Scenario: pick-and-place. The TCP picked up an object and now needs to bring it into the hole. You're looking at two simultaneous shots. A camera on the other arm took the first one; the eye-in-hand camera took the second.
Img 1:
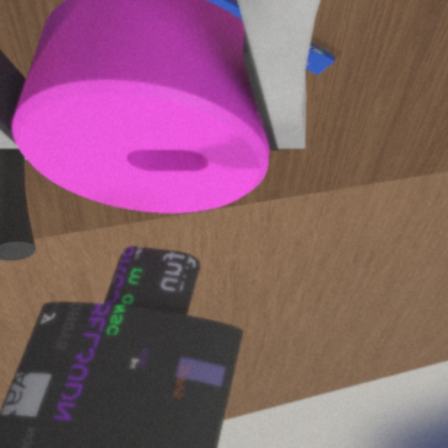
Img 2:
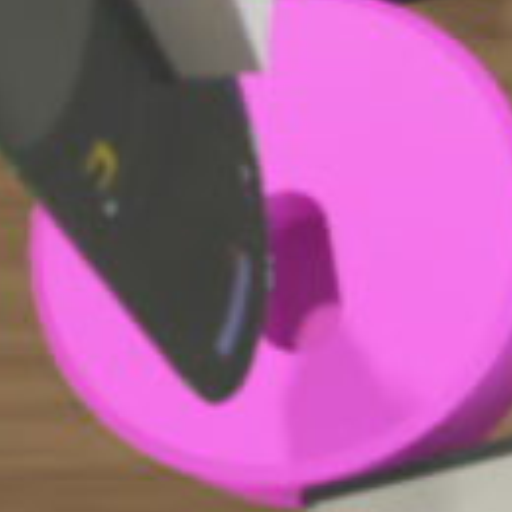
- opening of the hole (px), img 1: (167, 160)
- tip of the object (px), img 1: (162, 256)
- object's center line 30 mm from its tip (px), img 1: (111, 417)
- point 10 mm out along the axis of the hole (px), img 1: (160, 203)
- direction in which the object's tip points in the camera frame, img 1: [0.12, -0.82, 0.56]
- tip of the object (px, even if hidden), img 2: (226, 243)
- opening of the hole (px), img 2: (292, 270)
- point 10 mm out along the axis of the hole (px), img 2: (270, 248)
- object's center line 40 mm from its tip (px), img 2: (111, 56)
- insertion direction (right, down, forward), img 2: [0.01, 0.31, 0.95]
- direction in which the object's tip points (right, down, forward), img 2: [-0.01, 0.43, 0.90]
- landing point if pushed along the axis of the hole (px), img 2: (276, 289)
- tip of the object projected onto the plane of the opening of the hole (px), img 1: (177, 165)
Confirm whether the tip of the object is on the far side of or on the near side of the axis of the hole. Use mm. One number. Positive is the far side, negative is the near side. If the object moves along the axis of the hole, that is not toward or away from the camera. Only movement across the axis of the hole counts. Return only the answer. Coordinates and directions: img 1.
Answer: +1
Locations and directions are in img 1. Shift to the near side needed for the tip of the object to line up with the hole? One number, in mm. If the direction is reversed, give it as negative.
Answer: +1
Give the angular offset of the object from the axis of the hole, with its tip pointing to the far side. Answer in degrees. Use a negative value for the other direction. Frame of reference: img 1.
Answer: 0
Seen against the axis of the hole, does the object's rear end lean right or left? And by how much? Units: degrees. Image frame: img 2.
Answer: right, 1°
